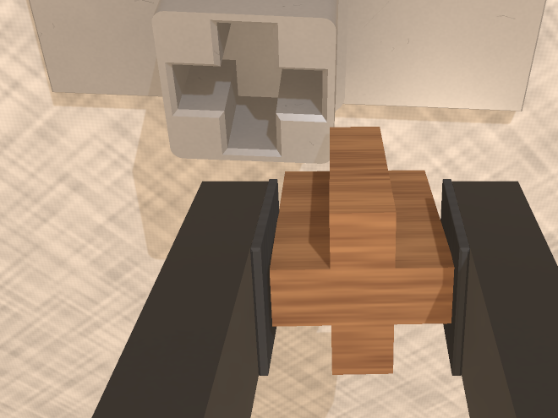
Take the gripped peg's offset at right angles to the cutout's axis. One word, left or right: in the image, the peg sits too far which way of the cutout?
right

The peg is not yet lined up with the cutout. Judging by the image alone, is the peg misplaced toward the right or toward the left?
Toward the right

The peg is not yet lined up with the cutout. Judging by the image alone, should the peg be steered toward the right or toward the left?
Toward the left

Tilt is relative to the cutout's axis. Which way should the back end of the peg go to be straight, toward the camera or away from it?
Away from the camera, by 20°.

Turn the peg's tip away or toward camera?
toward

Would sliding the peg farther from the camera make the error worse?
Yes

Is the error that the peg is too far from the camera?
Yes

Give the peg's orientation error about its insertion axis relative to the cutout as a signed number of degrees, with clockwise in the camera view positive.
-2°

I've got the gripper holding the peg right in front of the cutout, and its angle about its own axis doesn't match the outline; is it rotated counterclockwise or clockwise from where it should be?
It's rotated 2° counterclockwise from where it should be.

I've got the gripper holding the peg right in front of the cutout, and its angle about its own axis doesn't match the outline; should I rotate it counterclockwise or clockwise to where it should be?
Rotate it 2° clockwise.
